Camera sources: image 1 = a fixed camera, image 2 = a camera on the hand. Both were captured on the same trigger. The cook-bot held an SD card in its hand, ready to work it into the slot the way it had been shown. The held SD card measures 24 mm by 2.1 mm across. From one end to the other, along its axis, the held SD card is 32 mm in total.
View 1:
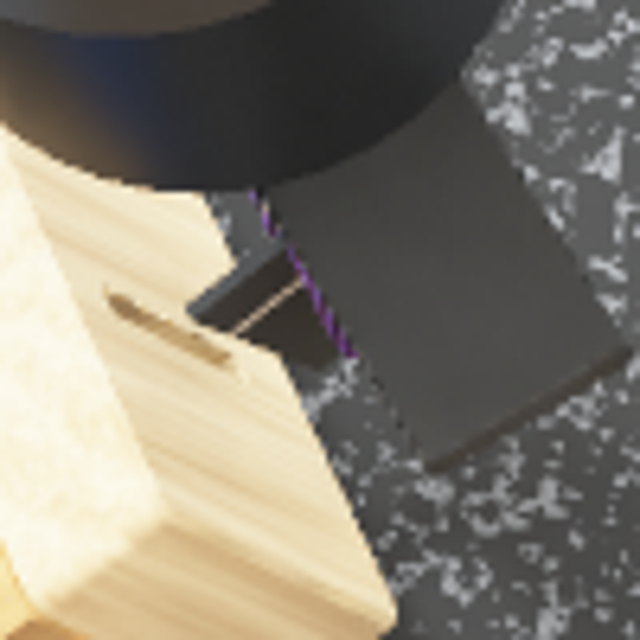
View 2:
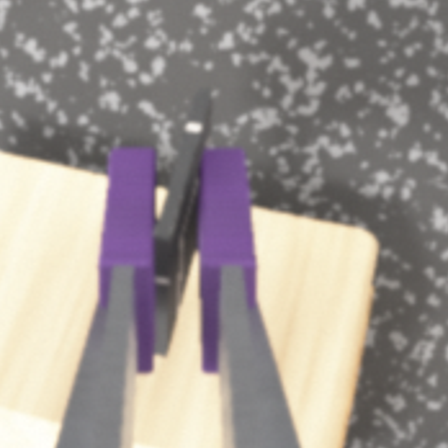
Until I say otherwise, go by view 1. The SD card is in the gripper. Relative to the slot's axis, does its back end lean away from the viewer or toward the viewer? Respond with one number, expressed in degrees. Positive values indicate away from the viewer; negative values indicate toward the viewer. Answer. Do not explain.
-4.1
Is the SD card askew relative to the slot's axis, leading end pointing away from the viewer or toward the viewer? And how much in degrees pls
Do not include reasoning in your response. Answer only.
4.1 degrees away
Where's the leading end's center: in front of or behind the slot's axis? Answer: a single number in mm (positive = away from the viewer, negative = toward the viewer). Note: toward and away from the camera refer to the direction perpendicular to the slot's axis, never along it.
-2
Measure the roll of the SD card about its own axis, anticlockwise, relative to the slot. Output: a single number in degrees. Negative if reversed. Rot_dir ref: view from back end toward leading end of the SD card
1.8
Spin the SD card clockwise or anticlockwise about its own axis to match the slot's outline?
Clockwise
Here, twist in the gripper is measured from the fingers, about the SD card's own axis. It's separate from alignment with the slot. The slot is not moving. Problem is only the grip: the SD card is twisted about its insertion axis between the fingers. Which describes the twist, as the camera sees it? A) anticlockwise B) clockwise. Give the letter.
B
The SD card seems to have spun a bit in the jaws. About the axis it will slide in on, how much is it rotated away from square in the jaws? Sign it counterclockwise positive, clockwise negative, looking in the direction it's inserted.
-13.5°
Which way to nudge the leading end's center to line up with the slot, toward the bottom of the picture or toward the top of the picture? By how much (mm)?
6 mm up
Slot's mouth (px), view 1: (175, 334)
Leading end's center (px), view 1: (251, 340)
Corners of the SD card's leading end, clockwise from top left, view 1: (183, 306), (311, 358), (318, 372), (189, 322)
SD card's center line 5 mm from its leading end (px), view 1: (284, 314)
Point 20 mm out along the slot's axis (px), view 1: (310, 230)
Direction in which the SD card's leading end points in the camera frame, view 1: [-0.76, 0.56, 0.33]
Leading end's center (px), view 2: (179, 286)
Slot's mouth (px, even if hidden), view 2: (140, 314)
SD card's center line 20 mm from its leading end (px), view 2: (182, 212)
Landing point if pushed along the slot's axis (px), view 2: (179, 313)
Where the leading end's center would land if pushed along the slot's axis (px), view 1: (202, 378)
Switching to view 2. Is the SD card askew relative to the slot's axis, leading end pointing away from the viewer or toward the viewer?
Away
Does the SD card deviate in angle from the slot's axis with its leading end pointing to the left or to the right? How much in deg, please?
0.9 degrees left
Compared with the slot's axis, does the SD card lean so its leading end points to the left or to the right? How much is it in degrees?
0.9 degrees left
